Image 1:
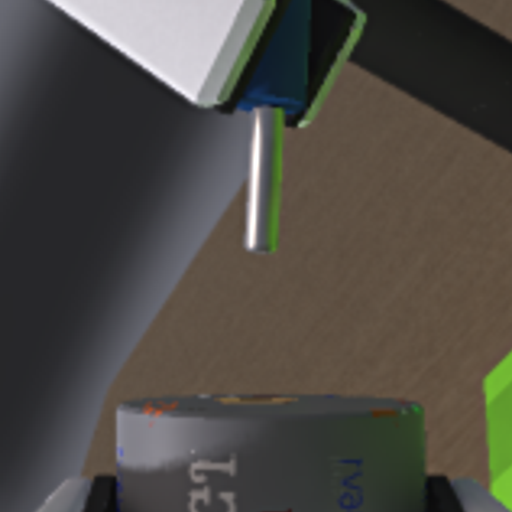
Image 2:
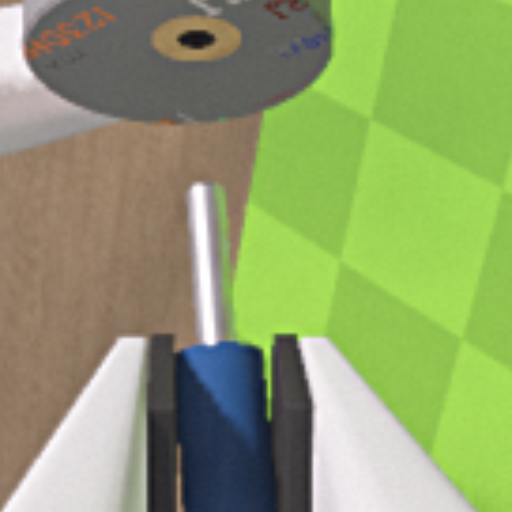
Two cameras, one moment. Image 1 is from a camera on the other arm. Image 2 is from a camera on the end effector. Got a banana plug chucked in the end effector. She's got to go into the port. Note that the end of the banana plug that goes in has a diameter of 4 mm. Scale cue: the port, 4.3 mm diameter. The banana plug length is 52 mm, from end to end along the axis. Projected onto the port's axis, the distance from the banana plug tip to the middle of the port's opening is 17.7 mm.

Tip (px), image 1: [260, 252]
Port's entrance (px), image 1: [255, 400]
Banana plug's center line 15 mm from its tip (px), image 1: [267, 130]
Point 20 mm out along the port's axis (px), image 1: [255, 233]
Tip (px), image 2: [205, 187]
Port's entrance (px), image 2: [196, 39]
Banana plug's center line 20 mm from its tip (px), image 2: [219, 374]
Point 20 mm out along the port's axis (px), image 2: [197, 207]
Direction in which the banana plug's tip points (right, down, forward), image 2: [-0.06, -0.92, 0.40]
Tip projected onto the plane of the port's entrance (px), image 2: [203, 39]
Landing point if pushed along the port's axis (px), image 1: [261, 400]
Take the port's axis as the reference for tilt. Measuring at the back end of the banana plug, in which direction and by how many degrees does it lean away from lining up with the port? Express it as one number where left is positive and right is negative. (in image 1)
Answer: -3°
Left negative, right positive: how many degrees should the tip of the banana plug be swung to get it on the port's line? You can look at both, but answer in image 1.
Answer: 3°
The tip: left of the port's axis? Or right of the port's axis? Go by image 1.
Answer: Right
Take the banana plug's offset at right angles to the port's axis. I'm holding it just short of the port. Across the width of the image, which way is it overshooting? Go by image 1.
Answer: To the right.
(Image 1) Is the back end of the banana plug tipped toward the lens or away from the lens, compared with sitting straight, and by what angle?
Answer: Away from the lens, 2°
